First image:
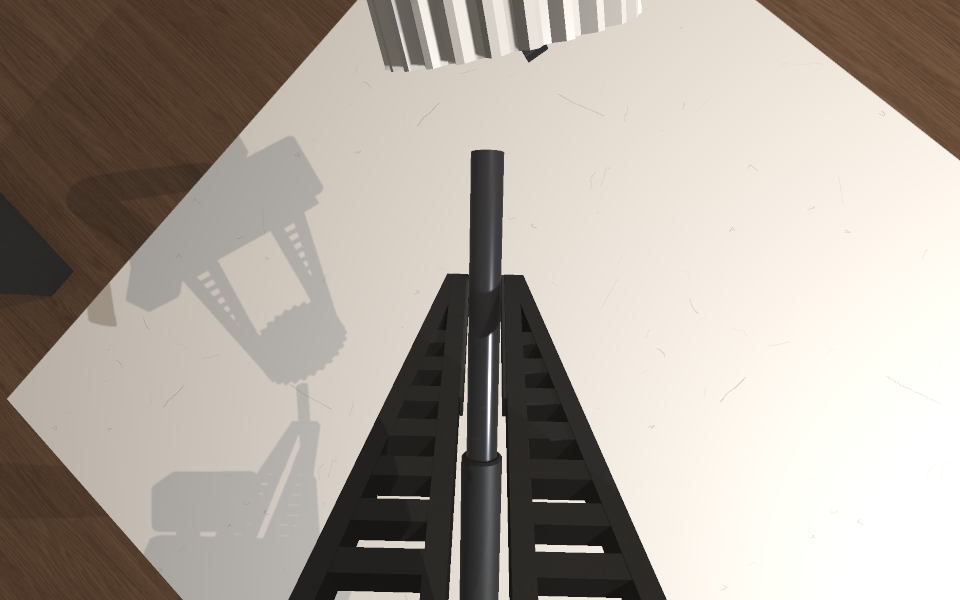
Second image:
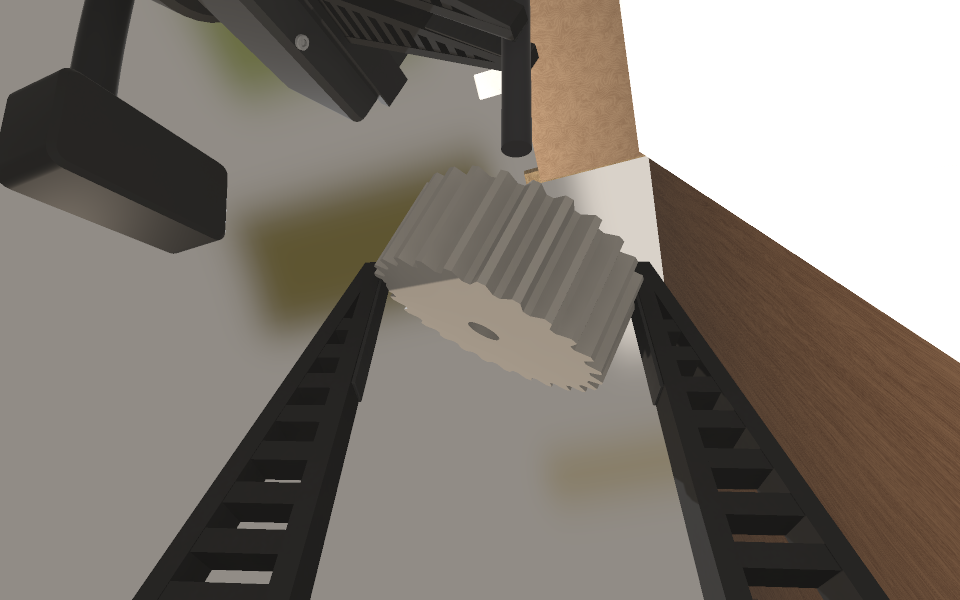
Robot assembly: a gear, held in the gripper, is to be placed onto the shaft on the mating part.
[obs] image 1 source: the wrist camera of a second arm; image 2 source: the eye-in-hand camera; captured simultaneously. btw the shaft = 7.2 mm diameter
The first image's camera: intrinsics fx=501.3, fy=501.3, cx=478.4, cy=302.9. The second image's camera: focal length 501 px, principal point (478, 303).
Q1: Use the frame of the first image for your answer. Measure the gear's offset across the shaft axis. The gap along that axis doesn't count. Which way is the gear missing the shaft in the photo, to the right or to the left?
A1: It's missing it to the right.

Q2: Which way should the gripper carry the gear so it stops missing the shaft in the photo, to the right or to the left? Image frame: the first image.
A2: It should carry it to the left.

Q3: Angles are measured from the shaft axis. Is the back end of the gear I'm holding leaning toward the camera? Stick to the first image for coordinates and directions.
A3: Yes.

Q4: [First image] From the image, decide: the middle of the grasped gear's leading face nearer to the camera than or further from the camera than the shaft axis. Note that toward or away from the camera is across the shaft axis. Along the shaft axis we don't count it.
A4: further

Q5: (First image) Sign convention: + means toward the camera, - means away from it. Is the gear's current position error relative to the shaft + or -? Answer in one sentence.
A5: The error is -.

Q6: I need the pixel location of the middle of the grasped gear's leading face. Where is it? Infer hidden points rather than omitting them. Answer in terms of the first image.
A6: (508, 39)

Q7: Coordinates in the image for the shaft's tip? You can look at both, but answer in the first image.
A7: (487, 152)

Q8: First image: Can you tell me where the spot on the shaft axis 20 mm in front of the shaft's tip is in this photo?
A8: (489, 53)

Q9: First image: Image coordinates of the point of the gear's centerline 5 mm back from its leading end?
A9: (504, 12)

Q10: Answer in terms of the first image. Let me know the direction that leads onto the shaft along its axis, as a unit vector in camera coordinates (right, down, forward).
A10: [-0.02, 0.99, 0.15]

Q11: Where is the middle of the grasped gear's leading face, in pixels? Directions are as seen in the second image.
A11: (527, 248)

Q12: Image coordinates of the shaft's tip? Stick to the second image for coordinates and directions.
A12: (516, 149)

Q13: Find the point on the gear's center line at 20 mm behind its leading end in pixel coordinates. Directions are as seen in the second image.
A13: (487, 324)

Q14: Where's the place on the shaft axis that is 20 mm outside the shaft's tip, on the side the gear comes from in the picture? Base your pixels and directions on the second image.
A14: (516, 229)

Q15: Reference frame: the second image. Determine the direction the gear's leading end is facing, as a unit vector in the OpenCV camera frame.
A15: [0.46, -0.84, 0.30]

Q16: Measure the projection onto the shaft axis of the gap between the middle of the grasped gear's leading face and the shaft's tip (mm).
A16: 23 mm

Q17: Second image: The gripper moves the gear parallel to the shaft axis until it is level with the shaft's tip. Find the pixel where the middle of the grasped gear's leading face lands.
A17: (526, 157)

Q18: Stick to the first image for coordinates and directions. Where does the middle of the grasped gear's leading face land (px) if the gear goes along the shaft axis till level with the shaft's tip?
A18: (505, 153)
